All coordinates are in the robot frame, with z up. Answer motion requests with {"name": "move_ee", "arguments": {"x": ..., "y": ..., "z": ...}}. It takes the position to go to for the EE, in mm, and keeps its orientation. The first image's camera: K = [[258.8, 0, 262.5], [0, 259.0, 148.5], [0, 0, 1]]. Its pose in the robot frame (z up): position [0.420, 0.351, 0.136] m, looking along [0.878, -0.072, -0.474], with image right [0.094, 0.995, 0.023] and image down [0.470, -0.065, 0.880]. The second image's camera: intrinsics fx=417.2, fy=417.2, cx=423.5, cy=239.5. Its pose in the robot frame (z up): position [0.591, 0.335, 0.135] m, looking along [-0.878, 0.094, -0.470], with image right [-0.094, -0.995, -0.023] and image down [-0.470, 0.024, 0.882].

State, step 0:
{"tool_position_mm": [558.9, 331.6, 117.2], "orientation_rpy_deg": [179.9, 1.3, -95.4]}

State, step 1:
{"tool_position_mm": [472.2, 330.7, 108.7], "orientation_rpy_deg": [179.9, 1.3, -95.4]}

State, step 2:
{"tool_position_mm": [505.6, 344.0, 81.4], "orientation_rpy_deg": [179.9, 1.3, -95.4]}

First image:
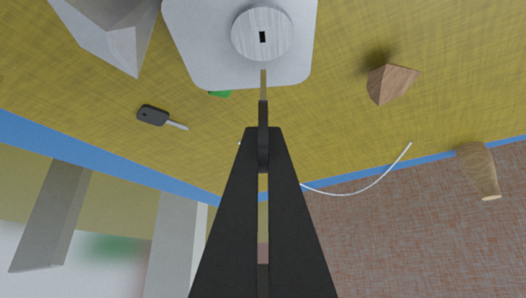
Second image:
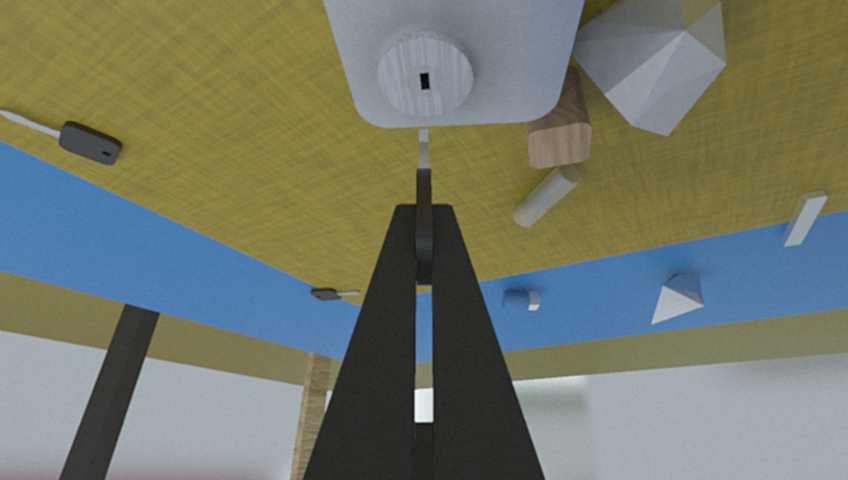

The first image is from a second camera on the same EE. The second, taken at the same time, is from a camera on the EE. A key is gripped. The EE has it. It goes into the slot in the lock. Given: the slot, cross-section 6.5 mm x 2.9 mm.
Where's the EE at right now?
[505.6, 344.0, 81.4]
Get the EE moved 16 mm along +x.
{"name": "move_ee", "arguments": {"x": 521.6, "y": 344.0, "z": 81.4}}
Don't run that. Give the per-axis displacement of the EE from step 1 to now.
[33.4, 13.3, -27.3]
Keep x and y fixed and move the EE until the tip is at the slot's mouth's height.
{"name": "move_ee", "arguments": {"x": 505.6, "y": 344.0, "z": 61.0}}
